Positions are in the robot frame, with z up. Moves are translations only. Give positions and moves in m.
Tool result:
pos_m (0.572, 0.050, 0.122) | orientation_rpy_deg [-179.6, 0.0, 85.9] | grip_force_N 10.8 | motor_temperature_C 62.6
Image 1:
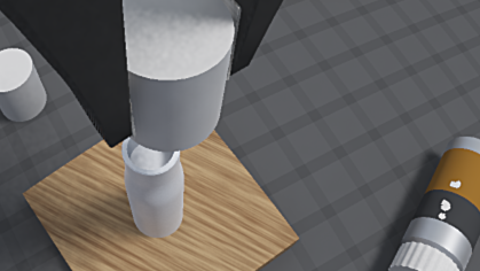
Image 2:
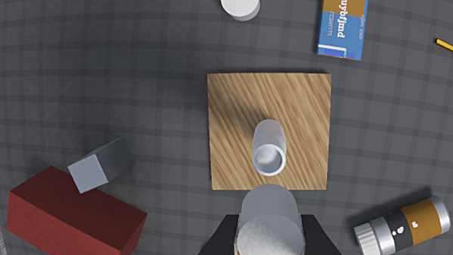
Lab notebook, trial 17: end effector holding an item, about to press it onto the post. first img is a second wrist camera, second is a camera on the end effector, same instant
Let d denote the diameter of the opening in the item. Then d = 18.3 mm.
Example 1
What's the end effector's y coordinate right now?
0.050
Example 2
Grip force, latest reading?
10.8 N
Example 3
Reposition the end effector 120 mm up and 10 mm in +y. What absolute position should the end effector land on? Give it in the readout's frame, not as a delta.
(0.572, 0.060, 0.242)
